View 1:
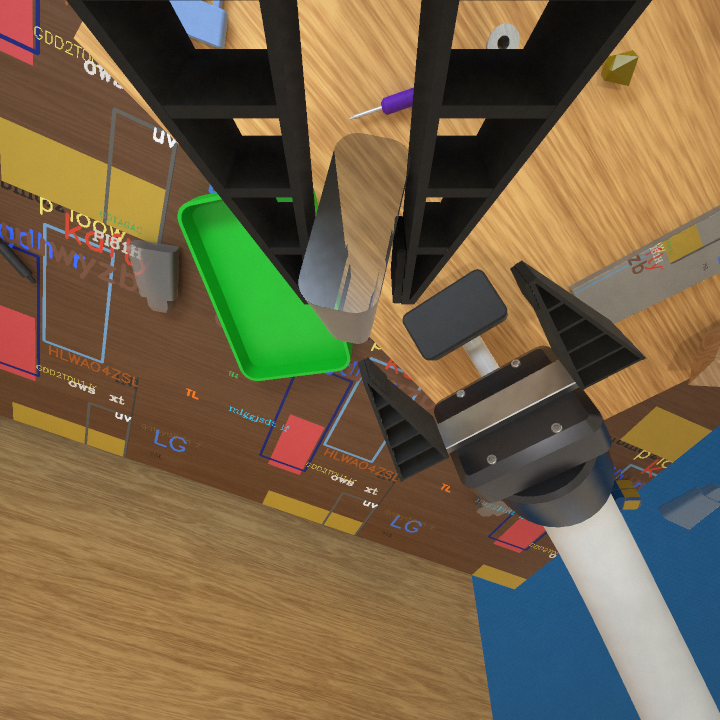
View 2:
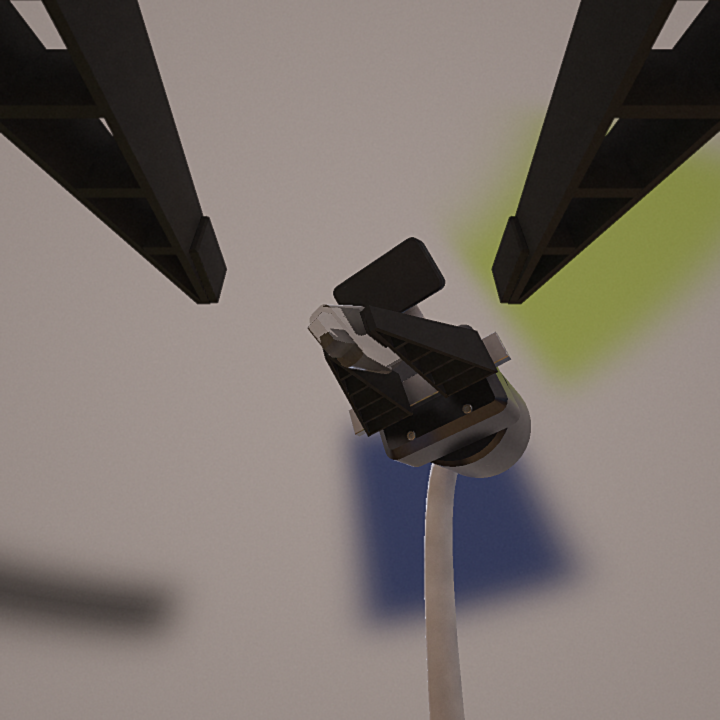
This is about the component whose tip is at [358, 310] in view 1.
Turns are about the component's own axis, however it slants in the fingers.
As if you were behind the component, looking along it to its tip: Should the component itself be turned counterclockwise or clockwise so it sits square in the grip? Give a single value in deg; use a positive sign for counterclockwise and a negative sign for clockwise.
13
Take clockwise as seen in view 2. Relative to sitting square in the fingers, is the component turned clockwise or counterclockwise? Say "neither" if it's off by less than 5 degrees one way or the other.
counterclockwise
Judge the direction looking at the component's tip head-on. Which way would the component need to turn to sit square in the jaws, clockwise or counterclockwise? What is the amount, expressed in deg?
clockwise, 13 degrees
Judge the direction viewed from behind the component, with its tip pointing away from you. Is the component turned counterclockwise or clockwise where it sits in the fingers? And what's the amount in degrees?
clockwise, 13 degrees
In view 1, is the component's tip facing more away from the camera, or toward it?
away
